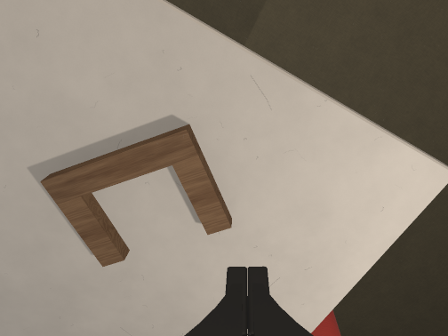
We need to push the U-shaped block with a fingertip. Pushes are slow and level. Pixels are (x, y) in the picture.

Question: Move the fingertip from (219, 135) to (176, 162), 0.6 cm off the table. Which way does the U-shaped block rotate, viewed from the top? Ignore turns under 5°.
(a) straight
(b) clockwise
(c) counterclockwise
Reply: a
